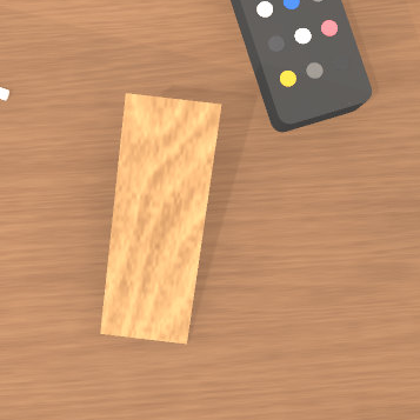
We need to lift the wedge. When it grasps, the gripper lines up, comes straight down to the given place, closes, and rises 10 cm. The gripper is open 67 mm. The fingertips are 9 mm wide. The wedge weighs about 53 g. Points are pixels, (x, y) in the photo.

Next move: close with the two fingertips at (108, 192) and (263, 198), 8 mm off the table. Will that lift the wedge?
Yes.
